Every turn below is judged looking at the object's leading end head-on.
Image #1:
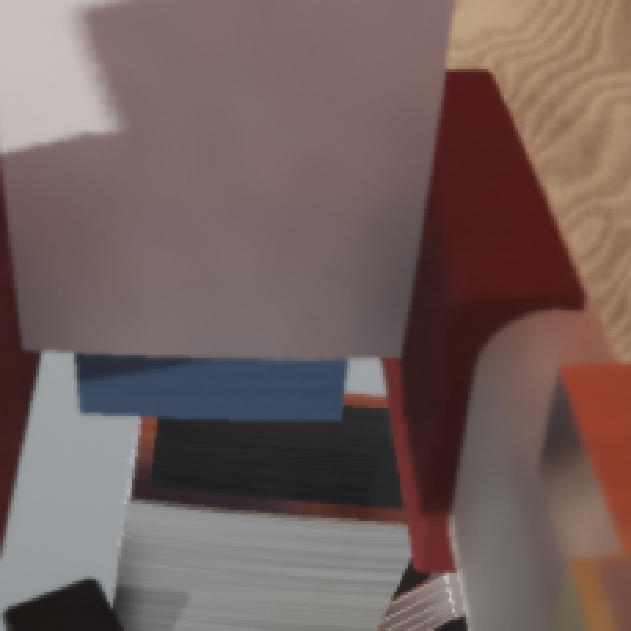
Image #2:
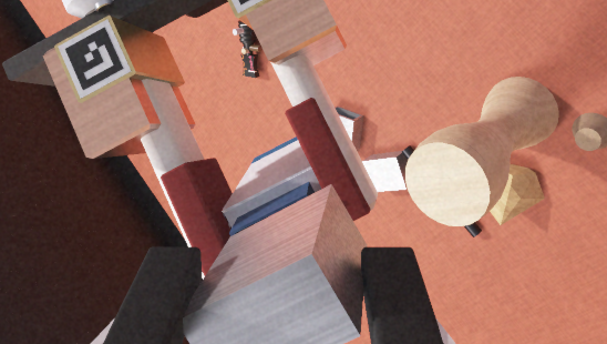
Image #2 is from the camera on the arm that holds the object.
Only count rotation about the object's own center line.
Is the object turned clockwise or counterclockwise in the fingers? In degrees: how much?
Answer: clockwise, 30.5°

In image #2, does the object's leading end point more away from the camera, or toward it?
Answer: away

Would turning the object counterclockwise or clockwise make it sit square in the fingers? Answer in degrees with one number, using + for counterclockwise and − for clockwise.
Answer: 30.5
